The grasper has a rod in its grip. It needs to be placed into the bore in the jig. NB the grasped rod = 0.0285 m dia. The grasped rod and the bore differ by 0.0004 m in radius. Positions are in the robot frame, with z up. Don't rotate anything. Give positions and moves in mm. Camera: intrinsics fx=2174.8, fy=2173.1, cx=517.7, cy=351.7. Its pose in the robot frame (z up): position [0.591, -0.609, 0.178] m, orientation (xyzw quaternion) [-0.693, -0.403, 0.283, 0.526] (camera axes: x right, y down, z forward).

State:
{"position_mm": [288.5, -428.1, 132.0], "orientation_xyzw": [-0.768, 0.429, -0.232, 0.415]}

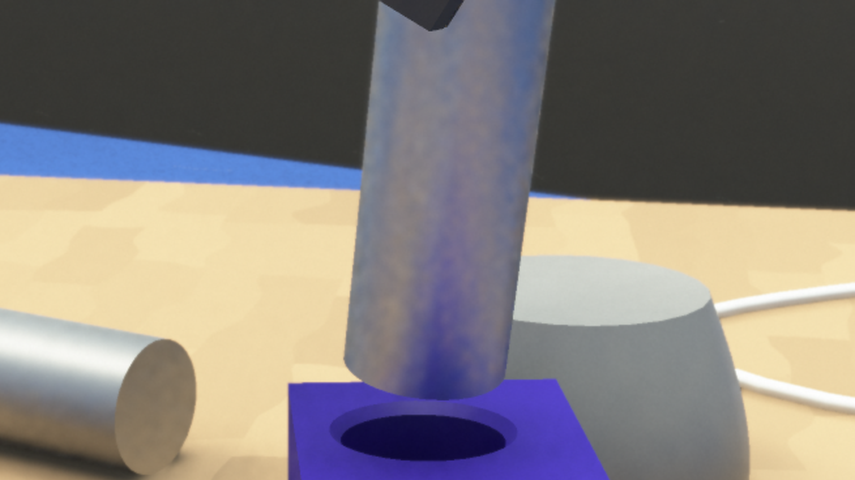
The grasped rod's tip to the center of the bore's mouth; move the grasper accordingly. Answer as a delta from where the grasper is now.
[-0.1, 0.1, -12.2]
